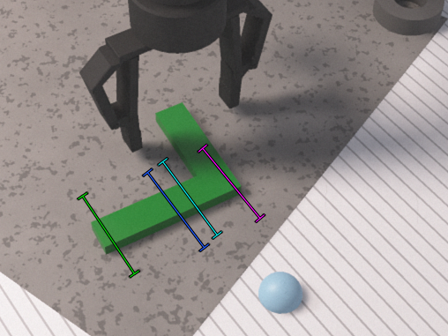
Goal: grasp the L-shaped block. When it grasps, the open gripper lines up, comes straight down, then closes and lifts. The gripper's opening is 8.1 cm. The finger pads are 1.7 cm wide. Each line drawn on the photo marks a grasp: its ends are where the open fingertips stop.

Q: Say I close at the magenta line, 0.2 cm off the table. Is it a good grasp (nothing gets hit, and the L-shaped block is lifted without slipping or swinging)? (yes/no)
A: no
